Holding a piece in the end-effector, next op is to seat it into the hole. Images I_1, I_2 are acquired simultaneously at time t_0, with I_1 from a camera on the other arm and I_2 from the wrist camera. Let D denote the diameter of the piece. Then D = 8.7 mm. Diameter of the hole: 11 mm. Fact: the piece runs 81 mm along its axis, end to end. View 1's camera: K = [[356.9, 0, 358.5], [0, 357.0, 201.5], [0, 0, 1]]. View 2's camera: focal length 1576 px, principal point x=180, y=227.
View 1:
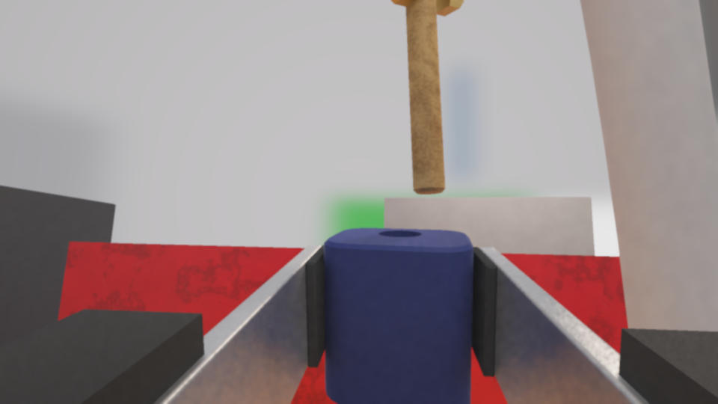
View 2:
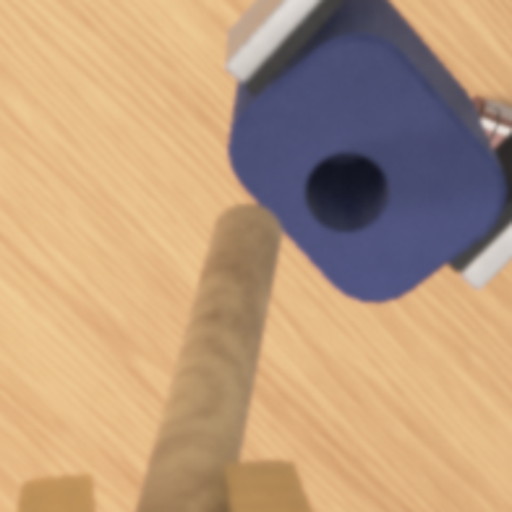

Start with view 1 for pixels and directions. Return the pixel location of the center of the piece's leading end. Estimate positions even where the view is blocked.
x=429, y=192
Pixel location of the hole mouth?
x=399, y=233
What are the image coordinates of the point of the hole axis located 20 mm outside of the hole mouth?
x=400, y=153
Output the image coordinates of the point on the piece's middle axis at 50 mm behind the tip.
x=421, y=21
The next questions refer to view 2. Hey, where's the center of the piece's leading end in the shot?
x=248, y=230
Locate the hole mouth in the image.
x=346, y=192
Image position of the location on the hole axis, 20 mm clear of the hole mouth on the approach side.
x=351, y=245
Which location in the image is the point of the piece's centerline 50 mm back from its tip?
x=192, y=470
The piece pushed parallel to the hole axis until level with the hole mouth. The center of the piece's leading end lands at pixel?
x=250, y=205
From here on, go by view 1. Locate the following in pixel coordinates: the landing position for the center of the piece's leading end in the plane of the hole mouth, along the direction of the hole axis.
x=428, y=228
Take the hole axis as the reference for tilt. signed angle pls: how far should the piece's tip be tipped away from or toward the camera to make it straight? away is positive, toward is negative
+9°
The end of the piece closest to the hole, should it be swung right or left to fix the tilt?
It should be swung left.
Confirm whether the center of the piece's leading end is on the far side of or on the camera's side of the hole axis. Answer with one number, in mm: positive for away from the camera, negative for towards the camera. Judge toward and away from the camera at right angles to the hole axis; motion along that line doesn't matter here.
10.1
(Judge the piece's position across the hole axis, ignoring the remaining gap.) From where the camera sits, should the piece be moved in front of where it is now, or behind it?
in front
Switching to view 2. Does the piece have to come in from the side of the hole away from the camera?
Yes
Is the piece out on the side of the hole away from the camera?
Yes
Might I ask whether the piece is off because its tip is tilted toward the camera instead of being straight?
Yes
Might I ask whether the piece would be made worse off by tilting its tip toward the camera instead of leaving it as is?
Yes
